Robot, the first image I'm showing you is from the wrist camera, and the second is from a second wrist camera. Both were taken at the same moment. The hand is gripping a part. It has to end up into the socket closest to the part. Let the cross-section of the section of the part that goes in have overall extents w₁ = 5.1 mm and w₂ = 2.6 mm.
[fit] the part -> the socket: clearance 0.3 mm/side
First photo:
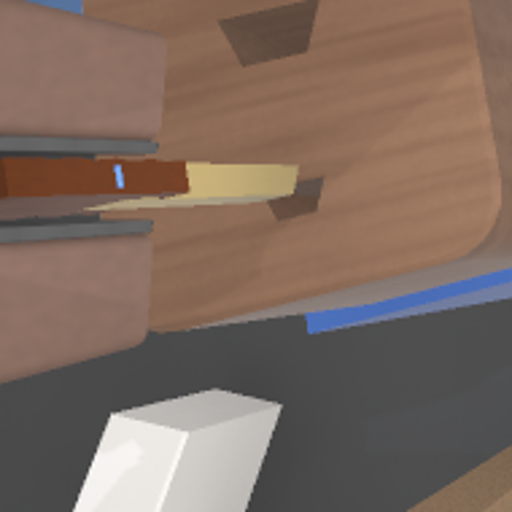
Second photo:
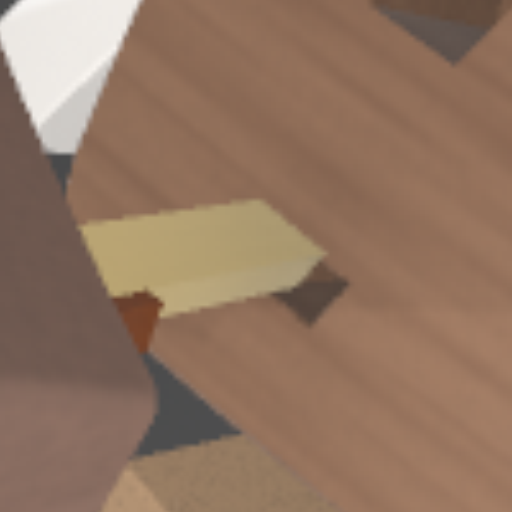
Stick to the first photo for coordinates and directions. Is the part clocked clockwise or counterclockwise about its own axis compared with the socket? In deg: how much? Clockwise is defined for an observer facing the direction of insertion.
clockwise, 1°
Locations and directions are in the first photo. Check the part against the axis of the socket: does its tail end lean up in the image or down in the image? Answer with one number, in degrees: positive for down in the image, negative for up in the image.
5
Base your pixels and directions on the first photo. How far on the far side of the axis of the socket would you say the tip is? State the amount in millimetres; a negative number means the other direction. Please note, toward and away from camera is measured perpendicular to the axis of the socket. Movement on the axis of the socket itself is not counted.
1
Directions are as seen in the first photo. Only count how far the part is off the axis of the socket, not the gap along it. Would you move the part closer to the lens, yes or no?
Yes
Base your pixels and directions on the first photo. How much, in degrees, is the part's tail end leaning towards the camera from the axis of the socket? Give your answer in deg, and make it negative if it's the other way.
2
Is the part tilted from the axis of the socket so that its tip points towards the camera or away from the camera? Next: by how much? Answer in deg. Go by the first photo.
away, 2°
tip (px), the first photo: [274, 184]
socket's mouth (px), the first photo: [293, 199]
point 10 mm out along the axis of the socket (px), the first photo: [204, 193]
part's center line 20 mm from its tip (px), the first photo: [53, 188]
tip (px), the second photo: [285, 247]
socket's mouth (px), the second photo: [295, 279]
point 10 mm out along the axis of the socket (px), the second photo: [178, 290]
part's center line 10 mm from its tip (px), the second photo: [159, 271]
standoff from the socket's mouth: 1 mm
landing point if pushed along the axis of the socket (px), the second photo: [298, 246]
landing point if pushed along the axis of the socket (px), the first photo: [283, 185]
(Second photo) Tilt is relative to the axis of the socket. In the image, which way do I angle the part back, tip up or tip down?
Tip down
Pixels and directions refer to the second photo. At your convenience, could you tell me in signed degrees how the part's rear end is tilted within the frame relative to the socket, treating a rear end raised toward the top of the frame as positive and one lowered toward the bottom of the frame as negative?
-4°
